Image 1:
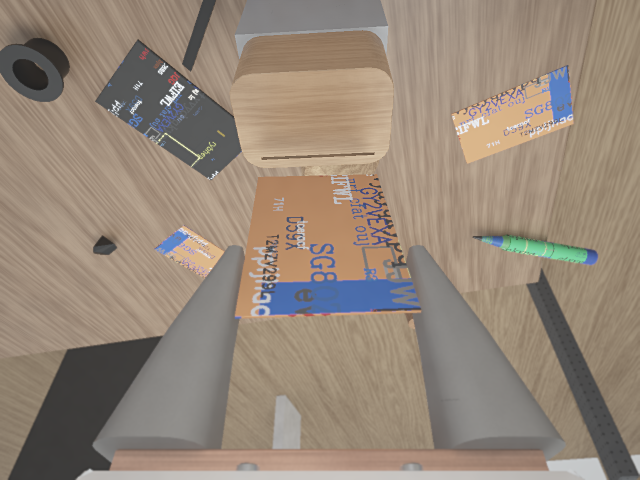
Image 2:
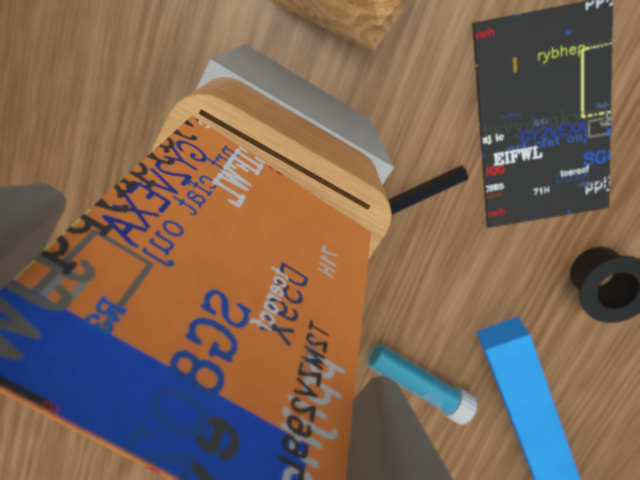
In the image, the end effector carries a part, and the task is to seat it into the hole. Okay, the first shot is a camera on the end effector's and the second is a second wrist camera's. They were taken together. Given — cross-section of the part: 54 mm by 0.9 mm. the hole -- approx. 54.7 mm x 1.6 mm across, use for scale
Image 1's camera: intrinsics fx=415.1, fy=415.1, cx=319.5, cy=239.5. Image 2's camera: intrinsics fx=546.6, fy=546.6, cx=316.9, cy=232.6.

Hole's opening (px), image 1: (317, 156)
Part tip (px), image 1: (317, 176)
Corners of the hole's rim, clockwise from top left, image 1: (262, 157), (373, 152), (372, 154), (263, 159)
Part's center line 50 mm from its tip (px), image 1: (323, 241)
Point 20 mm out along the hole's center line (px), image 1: (317, 182)
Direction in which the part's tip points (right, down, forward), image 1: [-0.04, -0.59, 0.81]
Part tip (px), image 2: (283, 176)
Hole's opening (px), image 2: (287, 161)
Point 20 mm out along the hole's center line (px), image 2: (283, 181)
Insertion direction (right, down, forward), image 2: [0.00, -0.38, 0.93]
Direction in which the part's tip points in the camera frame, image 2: [0.14, -0.49, 0.86]
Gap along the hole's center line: 15.6 mm
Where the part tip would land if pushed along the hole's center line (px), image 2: (286, 161)
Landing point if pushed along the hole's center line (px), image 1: (317, 156)
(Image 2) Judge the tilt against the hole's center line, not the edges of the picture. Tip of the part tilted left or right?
Right
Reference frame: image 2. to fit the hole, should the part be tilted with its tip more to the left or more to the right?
left
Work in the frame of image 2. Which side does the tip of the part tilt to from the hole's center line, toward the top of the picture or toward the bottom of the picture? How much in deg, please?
Up, 7°
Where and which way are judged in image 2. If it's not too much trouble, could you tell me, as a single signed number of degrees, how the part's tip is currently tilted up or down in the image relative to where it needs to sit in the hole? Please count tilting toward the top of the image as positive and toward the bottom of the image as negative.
+7°
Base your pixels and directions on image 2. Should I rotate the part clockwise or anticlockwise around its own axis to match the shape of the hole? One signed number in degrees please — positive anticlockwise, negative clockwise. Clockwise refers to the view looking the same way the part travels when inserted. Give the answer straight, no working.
3
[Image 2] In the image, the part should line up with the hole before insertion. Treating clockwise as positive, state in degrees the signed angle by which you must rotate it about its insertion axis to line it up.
-3°
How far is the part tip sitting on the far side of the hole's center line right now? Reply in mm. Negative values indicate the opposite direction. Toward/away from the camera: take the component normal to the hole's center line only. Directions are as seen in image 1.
0.0
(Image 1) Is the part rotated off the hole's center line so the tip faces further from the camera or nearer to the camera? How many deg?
Further, 11°
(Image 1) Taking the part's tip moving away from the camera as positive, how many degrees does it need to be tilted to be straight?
-11°
